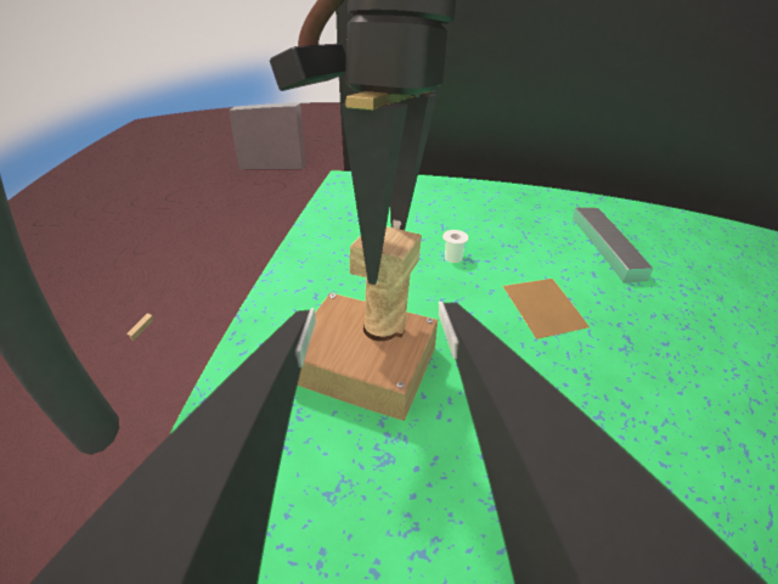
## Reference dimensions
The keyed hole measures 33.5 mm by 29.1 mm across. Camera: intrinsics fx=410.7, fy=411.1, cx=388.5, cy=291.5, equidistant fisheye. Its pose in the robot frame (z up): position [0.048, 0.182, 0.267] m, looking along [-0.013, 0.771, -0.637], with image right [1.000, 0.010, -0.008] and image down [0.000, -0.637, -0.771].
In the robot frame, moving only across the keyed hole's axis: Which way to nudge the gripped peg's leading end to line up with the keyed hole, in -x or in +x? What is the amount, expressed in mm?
-x, 0.7 mm
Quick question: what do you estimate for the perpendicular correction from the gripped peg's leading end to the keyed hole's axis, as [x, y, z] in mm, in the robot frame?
[-0.7, 0.2, 0.0]
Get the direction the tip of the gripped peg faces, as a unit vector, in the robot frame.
[-0.06, -0.09, -0.99]
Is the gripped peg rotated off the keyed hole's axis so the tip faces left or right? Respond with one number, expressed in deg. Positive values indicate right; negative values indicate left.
-4
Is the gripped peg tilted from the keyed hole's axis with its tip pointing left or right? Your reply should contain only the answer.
left
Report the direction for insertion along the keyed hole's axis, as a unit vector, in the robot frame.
[0.00, 0.00, -1.00]
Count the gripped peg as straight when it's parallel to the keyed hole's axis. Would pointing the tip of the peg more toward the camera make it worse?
Yes
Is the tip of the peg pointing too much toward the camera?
Yes
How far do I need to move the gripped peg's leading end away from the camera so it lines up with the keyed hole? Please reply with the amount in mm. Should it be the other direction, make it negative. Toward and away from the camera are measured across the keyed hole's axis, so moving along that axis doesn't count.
+0.3
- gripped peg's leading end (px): [381, 324]
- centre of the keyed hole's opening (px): [381, 328]
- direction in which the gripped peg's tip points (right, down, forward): [-0.06, 0.82, 0.57]
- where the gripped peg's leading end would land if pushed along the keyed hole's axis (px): [381, 328]
